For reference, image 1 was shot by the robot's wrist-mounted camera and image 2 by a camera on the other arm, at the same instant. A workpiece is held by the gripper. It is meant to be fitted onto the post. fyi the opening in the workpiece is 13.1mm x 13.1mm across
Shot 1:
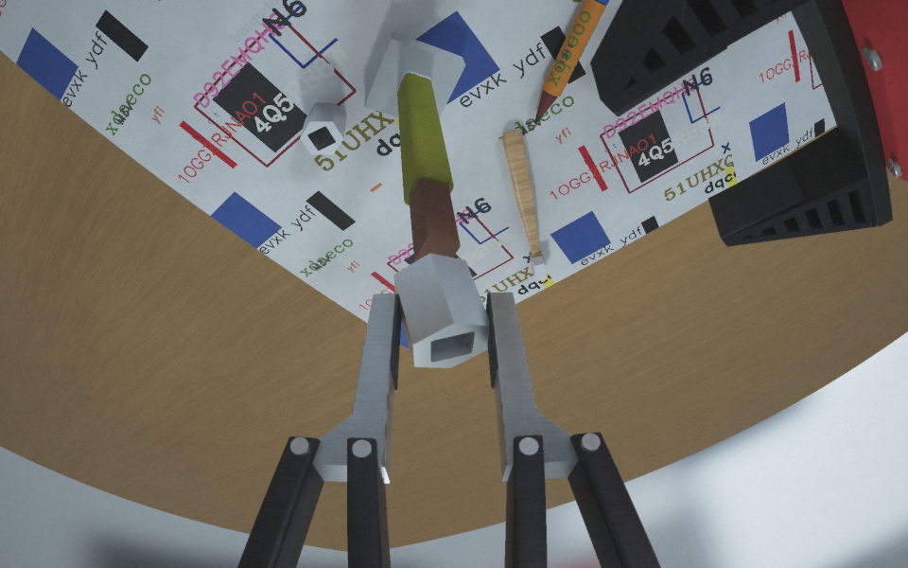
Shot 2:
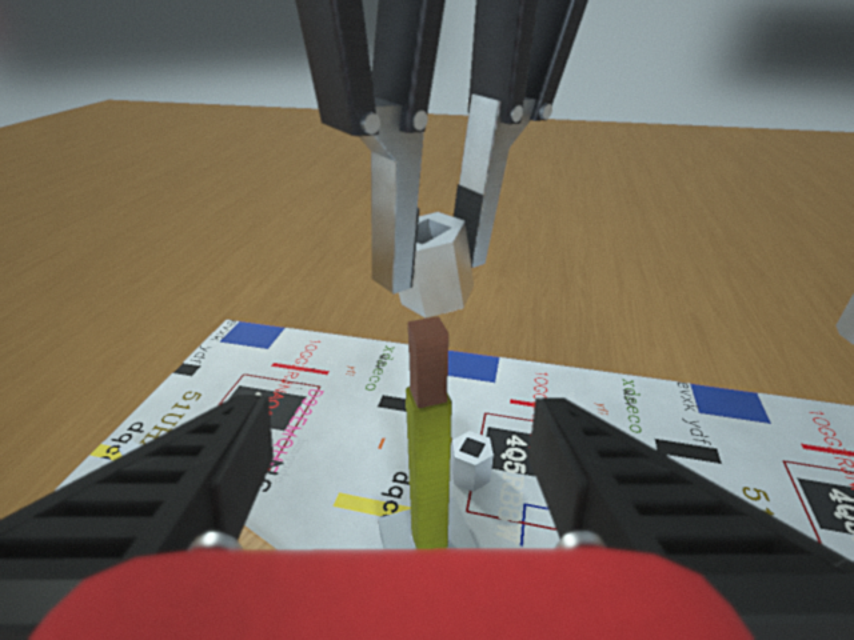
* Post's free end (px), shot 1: (437,253)
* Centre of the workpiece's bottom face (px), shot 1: (429,279)
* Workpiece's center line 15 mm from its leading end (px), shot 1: (442,317)
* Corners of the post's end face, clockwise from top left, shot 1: (427,236), (461,244), (446,269), (413,261)
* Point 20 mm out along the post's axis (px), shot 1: (443,297)
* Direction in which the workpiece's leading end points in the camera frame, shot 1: [-0.28, -0.76, 0.58]
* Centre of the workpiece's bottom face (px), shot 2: (438,295)
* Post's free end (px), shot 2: (427,328)
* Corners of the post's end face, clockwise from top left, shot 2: (406,321), (438,316), (449,334), (416,340)
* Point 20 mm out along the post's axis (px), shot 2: (427,281)
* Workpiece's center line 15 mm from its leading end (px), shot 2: (430,259)
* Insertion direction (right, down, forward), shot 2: [0.01, 0.82, 0.57]
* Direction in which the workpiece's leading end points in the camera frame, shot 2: [0.18, 0.78, 0.60]
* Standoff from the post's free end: 13.4 mm
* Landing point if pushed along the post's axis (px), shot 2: (437,325)
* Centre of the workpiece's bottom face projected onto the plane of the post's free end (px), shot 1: (426,251)

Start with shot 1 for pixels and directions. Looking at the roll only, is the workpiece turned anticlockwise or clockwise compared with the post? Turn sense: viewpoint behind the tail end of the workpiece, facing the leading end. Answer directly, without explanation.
Anticlockwise

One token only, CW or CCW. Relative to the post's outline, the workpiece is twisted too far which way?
CCW

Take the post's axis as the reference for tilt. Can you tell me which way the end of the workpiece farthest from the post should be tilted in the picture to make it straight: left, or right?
Left

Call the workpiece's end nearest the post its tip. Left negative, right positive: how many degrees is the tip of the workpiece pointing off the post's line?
-8.9°

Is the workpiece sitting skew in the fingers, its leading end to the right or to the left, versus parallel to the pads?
Left

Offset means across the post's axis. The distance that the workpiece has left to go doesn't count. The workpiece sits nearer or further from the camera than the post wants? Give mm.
Nearer, 1.7 mm.

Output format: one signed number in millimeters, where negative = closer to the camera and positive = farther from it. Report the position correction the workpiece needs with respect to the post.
1.7

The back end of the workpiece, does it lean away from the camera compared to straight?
Yes

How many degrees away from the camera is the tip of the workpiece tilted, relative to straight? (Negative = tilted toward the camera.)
-5.0°

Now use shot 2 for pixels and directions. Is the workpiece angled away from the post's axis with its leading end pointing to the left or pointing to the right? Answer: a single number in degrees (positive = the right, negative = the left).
9.8

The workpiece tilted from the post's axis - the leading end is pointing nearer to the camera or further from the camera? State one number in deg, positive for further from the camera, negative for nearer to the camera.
3.0

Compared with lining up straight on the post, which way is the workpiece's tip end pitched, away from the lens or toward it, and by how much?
Away from the lens, 3.0°
